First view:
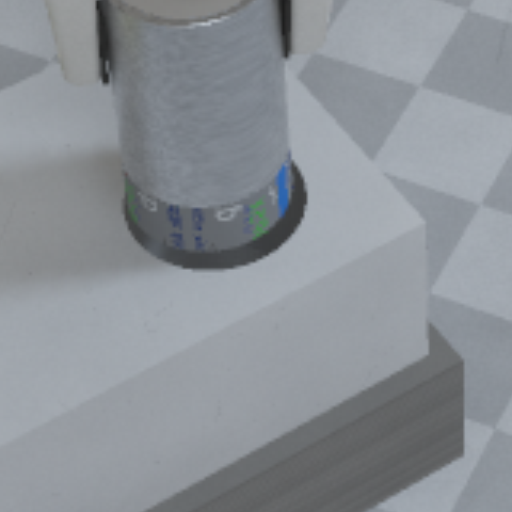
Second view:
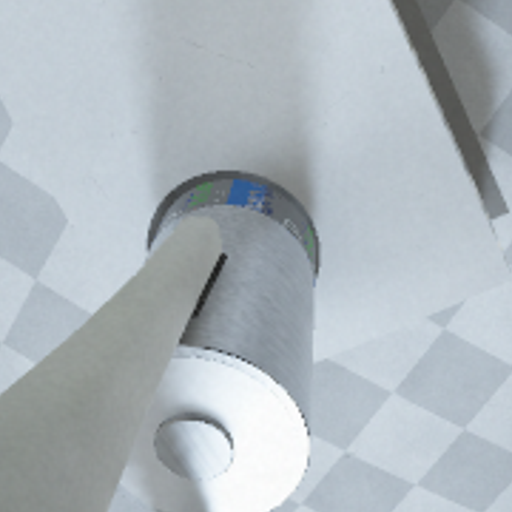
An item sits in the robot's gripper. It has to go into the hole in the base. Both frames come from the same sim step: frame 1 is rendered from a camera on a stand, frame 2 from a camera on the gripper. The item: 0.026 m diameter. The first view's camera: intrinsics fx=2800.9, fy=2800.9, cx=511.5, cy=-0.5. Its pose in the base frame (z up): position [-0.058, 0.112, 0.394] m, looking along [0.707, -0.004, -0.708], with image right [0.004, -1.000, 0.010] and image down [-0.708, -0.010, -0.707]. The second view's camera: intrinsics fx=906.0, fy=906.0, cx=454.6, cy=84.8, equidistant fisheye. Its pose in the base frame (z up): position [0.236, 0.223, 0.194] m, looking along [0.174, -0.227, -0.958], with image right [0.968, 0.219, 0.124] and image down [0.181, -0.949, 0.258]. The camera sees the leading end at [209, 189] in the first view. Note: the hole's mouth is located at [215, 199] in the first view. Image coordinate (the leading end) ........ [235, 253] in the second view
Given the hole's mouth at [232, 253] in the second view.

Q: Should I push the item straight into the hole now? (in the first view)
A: Yes. It's lined up and straight, so guide it straight in.
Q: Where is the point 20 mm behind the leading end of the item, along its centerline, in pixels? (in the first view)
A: [200, 102]
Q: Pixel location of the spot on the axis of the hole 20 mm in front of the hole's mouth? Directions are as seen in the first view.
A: [206, 113]
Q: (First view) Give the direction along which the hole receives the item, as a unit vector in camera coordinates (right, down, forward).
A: [-0.01, 0.71, 0.71]
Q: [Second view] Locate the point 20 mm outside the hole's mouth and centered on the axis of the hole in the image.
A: [218, 312]
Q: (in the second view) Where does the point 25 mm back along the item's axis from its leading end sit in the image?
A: [218, 332]
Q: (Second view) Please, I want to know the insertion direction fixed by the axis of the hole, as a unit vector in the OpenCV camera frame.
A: [-0.12, -0.26, 0.96]
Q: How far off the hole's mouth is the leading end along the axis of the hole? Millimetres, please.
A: 1.8 mm
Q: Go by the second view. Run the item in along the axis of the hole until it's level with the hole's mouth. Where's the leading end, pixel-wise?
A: [236, 249]
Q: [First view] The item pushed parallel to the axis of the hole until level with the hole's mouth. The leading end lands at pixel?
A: [210, 197]
